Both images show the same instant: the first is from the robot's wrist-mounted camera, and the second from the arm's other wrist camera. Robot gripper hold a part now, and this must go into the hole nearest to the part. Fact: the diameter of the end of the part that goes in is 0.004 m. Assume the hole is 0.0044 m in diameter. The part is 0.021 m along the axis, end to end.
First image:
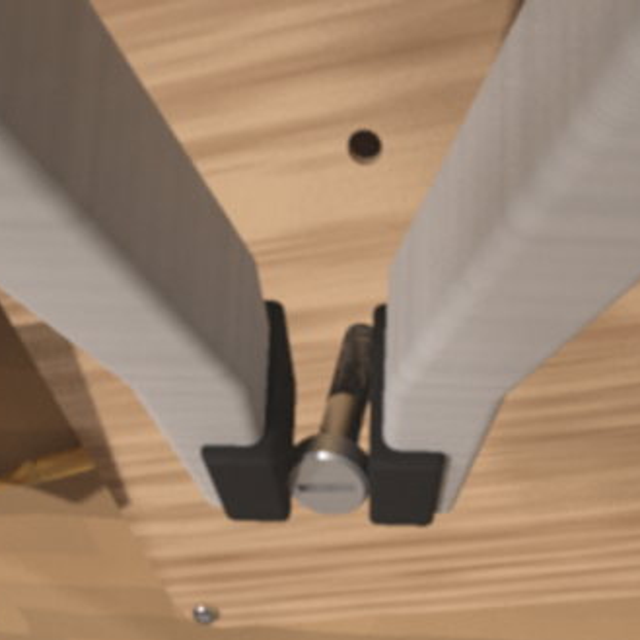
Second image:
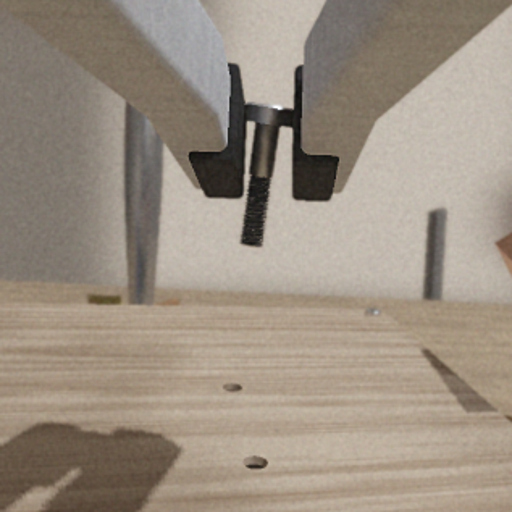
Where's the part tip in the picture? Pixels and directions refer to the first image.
(363, 338)
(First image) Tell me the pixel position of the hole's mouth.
(364, 147)
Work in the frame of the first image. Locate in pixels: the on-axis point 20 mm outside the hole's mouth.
(348, 237)
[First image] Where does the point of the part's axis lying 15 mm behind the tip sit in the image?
(337, 440)
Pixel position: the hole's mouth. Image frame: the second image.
(255, 462)
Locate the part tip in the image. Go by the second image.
(251, 245)
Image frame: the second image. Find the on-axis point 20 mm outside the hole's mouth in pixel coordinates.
(263, 356)
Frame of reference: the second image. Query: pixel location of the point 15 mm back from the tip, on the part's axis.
(264, 147)
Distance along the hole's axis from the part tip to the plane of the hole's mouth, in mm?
38 mm
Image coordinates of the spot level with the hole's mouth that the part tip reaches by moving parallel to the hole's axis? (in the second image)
(235, 461)
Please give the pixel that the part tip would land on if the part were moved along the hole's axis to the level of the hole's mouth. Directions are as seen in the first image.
(392, 148)
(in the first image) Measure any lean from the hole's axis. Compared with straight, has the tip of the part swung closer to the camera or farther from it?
closer
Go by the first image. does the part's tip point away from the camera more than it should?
no
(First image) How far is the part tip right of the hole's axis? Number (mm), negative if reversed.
3
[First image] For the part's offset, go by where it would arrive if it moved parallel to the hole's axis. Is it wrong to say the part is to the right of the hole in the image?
No
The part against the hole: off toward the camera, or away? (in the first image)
toward the camera
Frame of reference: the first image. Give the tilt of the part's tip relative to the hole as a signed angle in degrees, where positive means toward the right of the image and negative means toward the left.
+3°
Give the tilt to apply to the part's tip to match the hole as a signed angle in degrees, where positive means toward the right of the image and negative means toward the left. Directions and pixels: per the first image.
-3°
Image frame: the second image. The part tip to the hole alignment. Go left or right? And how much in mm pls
3 mm right
